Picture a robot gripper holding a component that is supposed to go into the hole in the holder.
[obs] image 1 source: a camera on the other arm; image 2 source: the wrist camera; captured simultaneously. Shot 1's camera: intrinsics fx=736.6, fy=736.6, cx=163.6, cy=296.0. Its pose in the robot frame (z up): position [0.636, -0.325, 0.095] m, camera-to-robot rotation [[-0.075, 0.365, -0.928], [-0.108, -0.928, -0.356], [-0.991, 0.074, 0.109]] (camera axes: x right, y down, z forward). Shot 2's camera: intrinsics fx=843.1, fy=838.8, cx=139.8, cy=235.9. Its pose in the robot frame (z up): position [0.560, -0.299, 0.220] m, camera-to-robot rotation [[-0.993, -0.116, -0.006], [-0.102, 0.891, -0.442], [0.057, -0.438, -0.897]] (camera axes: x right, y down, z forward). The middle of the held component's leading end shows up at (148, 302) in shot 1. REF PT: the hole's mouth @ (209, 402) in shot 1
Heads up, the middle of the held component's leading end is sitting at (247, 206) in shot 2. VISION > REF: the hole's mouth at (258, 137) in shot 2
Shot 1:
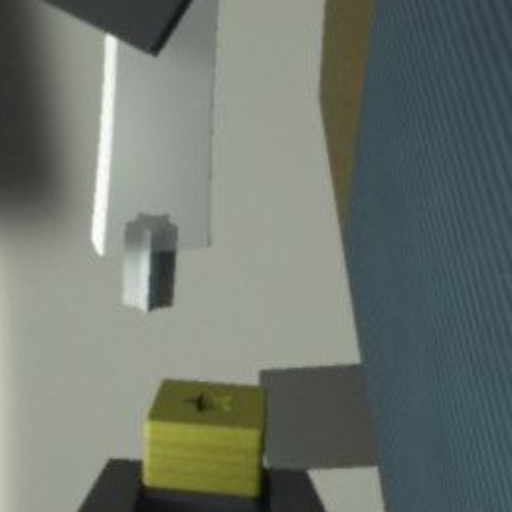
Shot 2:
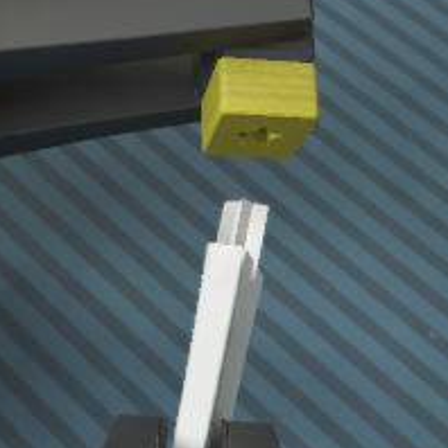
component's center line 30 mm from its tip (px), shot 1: (159, 76)
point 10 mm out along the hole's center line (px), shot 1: (211, 337)
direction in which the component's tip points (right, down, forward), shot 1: [-0.05, 0.88, 0.47]
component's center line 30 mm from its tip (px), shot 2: (208, 402)
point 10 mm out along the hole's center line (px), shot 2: (260, 192)
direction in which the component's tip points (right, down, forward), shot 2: [0.22, -0.93, 0.28]
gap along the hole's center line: 15.9 mm
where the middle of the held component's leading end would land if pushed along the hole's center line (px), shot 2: (244, 112)
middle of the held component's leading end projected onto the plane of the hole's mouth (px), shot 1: (146, 410)

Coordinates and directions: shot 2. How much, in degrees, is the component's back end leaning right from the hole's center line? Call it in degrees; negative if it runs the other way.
-12

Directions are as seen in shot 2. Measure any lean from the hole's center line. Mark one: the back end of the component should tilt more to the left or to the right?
right

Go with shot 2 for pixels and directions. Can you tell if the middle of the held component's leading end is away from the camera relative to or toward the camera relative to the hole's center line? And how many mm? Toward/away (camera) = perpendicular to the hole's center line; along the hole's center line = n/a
toward, 9.4 mm

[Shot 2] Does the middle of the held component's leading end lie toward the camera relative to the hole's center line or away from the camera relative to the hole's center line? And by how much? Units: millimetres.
toward, 9.4 mm

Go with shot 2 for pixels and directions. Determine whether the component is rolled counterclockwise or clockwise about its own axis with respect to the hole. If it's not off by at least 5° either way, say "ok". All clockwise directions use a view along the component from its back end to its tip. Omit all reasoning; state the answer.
counterclockwise

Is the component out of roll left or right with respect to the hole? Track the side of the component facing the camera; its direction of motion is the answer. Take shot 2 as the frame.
left

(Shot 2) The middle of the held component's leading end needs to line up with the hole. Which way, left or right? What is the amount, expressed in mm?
right, 2.1 mm

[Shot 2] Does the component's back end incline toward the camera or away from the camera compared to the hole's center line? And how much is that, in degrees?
0°

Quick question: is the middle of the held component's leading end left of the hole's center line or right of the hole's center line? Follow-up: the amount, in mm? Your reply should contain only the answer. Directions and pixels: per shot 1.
left, 9.0 mm

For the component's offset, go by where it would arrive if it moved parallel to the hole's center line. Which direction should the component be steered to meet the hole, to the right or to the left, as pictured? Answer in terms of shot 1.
It should be steered to the right.

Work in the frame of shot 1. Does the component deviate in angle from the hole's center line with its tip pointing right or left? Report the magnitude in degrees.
left, 2°

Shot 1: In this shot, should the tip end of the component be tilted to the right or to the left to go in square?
It should be tilted to the right.
